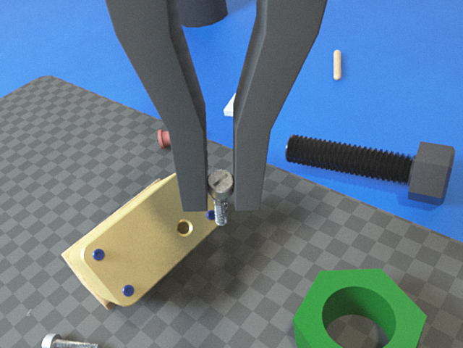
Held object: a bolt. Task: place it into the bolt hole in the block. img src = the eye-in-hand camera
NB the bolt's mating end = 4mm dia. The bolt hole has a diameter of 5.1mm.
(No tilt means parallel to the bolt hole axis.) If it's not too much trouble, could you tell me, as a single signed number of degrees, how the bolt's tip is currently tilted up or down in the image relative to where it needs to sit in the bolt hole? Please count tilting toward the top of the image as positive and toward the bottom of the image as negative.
-27°
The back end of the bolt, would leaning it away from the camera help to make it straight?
Yes
